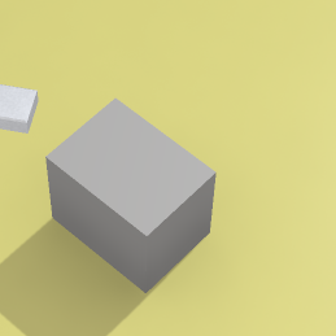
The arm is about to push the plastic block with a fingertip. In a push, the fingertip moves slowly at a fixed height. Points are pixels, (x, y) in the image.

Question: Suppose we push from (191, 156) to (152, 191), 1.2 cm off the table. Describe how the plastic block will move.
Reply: It slides along with almost no turn.
